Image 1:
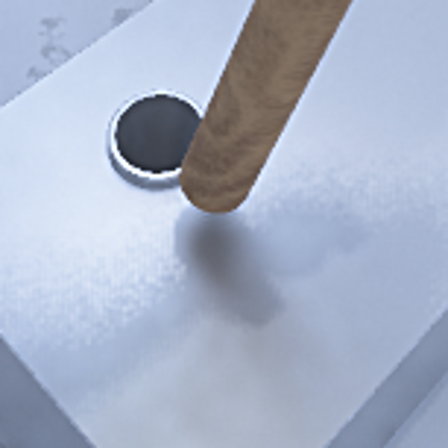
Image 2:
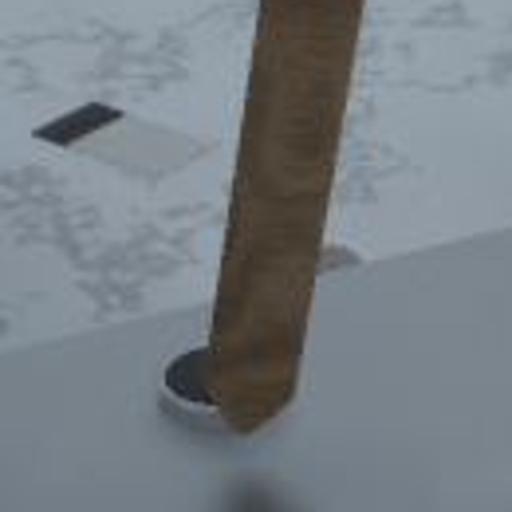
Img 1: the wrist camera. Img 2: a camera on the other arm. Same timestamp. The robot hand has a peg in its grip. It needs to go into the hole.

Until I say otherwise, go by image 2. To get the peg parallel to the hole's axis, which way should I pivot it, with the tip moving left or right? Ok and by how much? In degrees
right, 10°

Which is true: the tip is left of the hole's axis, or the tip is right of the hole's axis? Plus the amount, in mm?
right, 2.2 mm

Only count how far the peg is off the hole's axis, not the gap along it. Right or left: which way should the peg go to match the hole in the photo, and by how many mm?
Left, 2.2 mm

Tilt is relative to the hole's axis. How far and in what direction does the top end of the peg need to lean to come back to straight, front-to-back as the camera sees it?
5° away from the camera

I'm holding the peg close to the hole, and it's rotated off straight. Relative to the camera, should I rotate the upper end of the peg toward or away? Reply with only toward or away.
away

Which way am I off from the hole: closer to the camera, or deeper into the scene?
Closer to the camera.
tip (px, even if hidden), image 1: (204, 200)
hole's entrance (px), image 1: (159, 132)
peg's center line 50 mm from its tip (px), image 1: (299, 7)
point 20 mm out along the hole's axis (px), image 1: (162, 59)
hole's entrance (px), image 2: (221, 374)
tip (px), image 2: (242, 428)
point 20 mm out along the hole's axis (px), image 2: (213, 232)
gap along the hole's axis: 0.9 mm
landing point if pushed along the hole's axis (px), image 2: (242, 435)
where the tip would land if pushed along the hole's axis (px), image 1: (204, 203)

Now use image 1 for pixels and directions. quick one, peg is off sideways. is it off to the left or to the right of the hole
to the right

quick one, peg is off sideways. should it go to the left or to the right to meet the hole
to the left
